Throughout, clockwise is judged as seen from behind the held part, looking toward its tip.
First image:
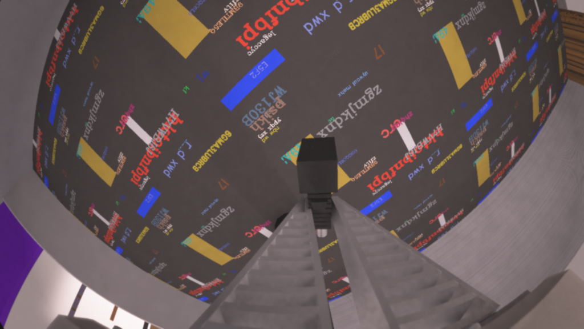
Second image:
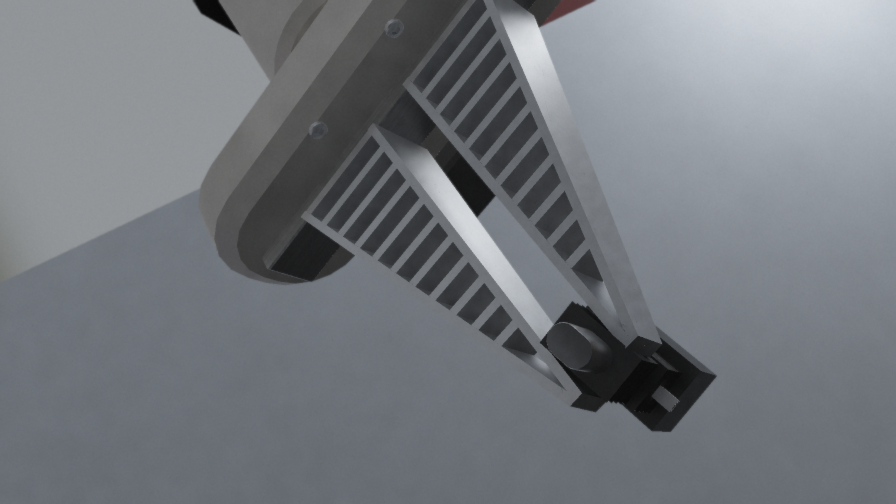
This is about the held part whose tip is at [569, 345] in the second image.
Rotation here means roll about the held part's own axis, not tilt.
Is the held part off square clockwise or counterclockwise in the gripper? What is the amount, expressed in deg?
clockwise, 7.0°

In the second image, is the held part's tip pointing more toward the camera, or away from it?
toward
